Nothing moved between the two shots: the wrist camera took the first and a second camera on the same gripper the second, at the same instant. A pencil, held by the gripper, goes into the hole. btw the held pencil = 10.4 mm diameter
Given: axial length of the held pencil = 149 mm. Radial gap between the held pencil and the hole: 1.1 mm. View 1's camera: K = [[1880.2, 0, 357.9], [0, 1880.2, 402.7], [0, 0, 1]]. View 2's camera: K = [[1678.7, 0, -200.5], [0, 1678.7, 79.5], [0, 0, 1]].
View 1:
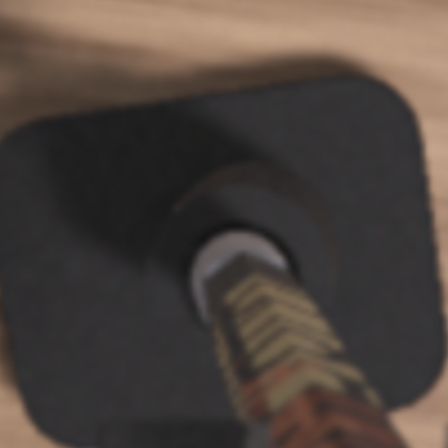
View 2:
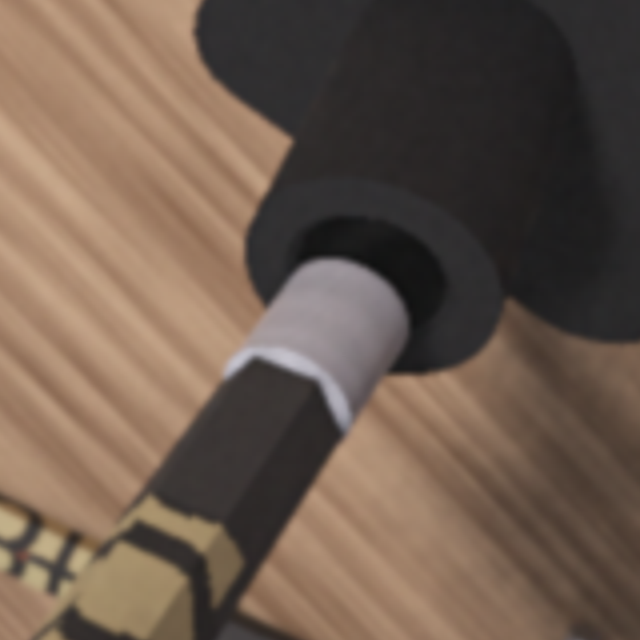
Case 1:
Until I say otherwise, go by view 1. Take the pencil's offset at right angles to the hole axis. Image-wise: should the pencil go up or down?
Down
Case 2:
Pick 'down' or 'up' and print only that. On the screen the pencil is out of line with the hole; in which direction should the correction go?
down
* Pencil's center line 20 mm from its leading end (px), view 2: (253, 448)
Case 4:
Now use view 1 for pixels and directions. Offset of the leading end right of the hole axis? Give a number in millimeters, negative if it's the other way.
0.1
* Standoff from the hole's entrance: 3.1 mm
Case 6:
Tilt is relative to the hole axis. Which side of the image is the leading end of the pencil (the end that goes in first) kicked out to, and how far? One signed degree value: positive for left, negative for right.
8°
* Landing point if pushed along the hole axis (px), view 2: (360, 283)
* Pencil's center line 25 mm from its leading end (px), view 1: (256, 314)
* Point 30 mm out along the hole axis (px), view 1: (220, 325)
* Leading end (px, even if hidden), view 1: (238, 277)
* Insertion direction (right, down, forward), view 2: [0.50, -0.55, 0.67]
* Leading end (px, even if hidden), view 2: (350, 306)
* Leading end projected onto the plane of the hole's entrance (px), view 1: (240, 274)
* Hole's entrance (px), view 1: (239, 281)
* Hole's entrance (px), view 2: (367, 279)
